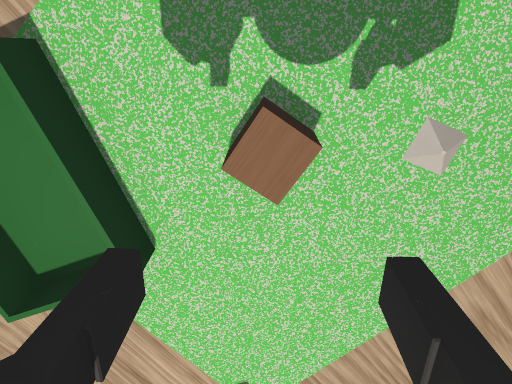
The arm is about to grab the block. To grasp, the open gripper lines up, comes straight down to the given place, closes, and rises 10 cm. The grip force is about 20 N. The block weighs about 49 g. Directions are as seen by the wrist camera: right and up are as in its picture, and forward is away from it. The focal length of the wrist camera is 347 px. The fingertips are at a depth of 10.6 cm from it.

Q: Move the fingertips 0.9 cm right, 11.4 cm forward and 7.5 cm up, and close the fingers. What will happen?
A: It slips out as the fingers close.
